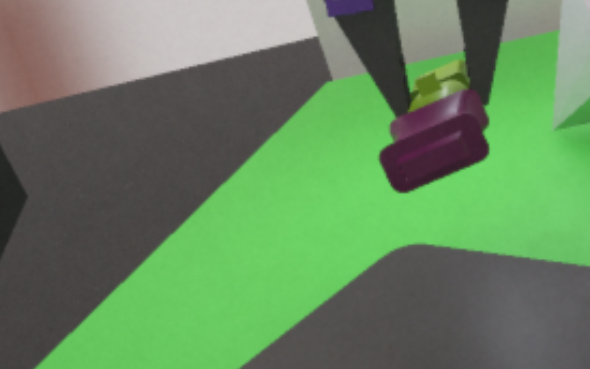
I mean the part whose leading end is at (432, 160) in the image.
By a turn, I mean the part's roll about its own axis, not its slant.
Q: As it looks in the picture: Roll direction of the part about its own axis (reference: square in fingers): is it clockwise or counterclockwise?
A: counterclockwise
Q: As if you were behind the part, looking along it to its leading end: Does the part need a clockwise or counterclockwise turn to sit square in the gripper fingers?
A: counterclockwise
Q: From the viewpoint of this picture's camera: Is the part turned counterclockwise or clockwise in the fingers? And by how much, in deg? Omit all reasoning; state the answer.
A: counterclockwise, 15 deg
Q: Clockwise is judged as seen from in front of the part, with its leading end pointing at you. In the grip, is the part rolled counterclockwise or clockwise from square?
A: counterclockwise
